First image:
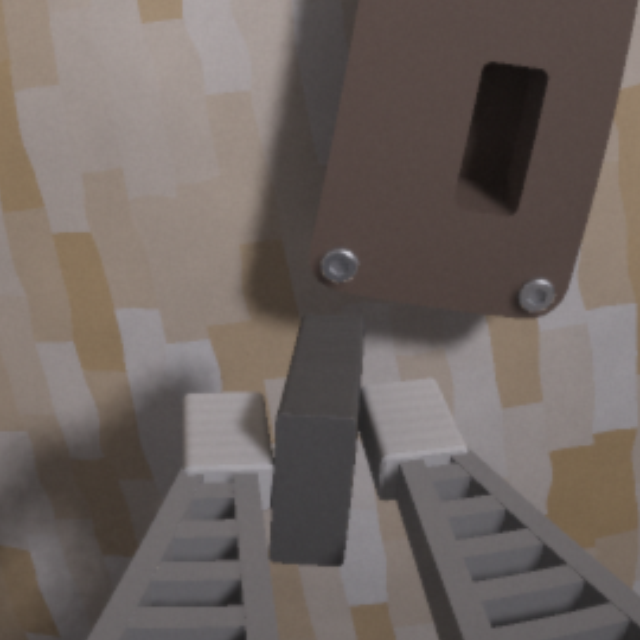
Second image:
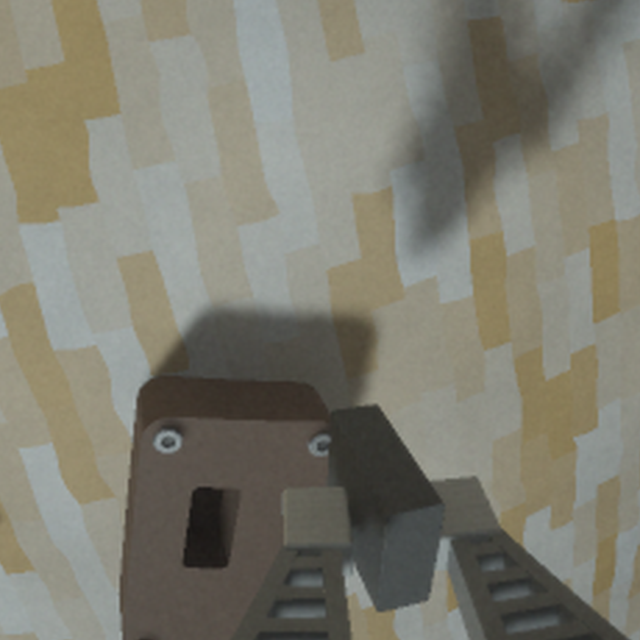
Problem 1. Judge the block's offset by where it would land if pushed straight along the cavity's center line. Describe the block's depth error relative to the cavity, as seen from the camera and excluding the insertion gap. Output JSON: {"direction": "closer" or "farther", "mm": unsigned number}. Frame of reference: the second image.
{"direction": "closer", "mm": 25.3}
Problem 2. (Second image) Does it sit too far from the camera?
No.
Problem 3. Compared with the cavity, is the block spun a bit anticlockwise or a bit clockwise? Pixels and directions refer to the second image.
anticlockwise
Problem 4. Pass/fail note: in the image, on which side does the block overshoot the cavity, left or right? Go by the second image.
Right
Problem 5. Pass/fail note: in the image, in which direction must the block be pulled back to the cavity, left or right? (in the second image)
Left
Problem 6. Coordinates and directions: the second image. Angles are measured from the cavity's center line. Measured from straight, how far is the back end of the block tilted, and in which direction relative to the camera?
3°, away from the camera
